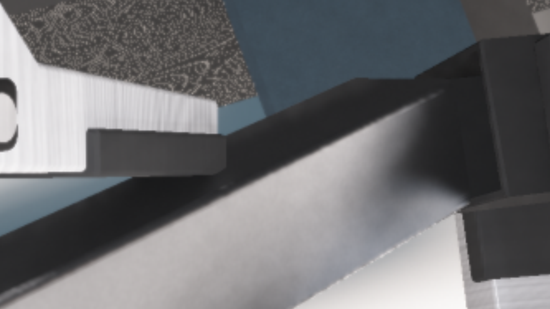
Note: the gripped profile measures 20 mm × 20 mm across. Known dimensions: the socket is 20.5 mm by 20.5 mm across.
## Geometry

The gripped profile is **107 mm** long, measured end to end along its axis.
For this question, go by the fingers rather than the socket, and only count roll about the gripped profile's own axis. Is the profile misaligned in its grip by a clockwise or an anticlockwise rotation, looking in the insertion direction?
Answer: Clockwise
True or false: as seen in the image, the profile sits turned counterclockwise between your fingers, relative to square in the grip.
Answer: False
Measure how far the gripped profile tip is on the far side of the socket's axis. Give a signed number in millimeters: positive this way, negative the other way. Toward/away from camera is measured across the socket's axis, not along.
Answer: 4
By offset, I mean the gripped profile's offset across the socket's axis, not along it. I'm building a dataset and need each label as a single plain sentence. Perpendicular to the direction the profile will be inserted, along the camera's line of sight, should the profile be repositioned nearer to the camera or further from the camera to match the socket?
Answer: It should be repositioned nearer to the camera.
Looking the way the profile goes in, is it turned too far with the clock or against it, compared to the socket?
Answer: With it
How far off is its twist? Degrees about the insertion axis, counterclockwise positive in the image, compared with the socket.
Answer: -19
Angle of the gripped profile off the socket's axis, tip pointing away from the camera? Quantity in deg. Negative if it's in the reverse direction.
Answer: 25
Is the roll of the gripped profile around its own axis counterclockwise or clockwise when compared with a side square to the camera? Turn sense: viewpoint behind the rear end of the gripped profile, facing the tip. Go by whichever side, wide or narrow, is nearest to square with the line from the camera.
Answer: clockwise
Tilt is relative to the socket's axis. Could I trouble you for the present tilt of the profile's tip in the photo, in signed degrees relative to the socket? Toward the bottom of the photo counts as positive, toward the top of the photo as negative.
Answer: -14°
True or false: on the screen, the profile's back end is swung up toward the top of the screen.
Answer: False
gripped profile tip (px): [408, 140]
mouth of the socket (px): [456, 132]
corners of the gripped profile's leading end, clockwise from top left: [348, 77], [453, 78], [472, 207], [368, 195]
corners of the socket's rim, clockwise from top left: [417, 82], [477, 49], [501, 189], [438, 207]
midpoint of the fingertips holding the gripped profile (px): [157, 289]
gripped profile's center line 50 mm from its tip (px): [171, 262]
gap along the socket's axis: 6 mm
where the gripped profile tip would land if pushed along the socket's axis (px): [444, 136]
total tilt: 28°
